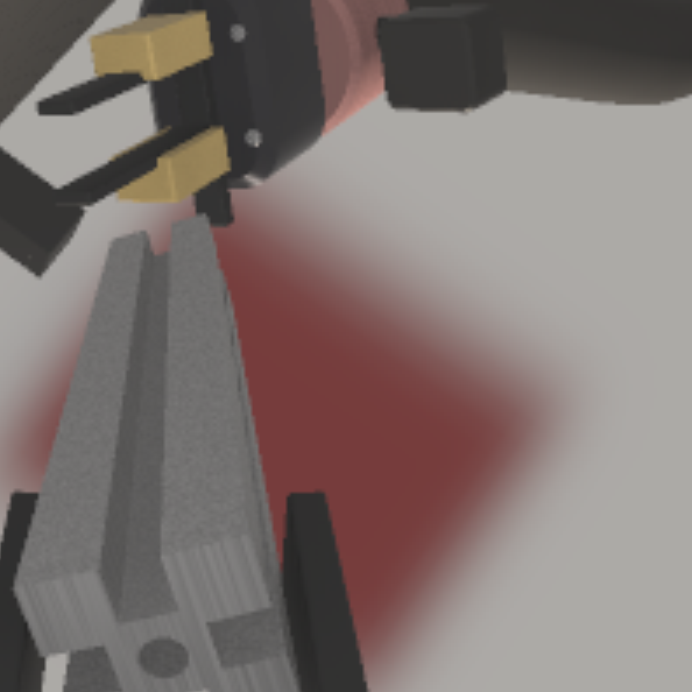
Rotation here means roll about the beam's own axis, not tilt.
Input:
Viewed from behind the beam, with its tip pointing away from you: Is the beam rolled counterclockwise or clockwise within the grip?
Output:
counterclockwise
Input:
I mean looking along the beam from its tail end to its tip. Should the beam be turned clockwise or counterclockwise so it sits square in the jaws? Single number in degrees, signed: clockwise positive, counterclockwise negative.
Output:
+16
